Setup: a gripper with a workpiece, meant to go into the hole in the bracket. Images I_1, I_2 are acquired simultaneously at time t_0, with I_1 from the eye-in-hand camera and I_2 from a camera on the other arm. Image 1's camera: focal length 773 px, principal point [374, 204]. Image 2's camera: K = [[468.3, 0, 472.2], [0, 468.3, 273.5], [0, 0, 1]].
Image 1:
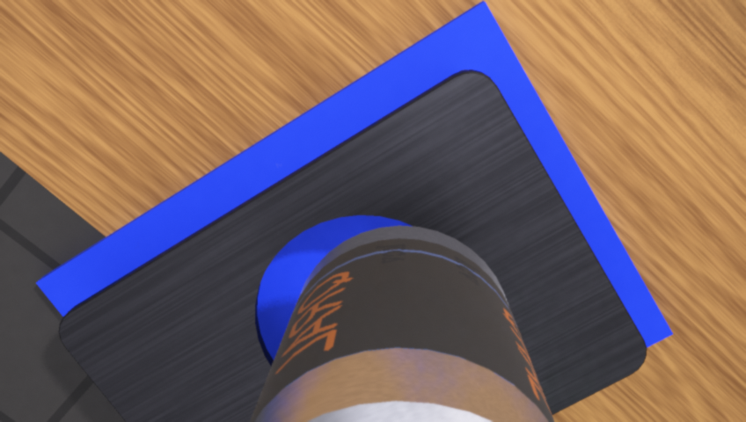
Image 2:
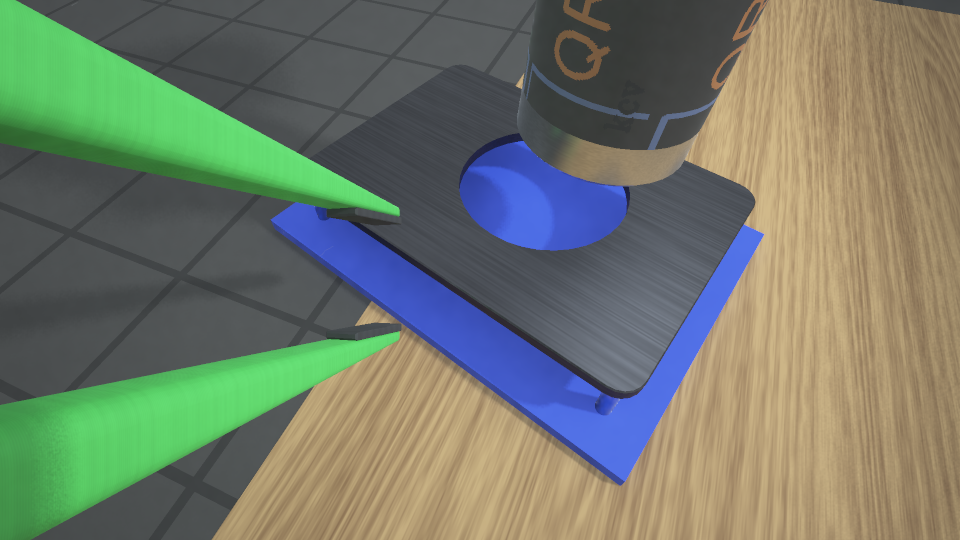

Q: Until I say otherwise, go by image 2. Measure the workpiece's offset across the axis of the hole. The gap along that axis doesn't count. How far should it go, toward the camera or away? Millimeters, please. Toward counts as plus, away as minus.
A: -2.0 mm
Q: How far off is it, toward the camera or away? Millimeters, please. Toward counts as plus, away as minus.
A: +2.0 mm
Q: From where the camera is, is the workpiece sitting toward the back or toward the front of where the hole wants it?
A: front
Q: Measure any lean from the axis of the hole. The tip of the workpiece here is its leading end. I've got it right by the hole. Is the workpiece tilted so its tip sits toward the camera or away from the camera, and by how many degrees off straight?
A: Tip toward the camera, 3°
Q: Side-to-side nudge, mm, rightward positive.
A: -13.3 mm
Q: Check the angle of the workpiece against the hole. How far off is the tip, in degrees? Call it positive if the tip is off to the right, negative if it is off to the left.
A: -3°
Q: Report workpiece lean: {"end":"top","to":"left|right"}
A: {"end":"top","to":"right"}
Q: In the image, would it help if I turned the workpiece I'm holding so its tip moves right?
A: Yes
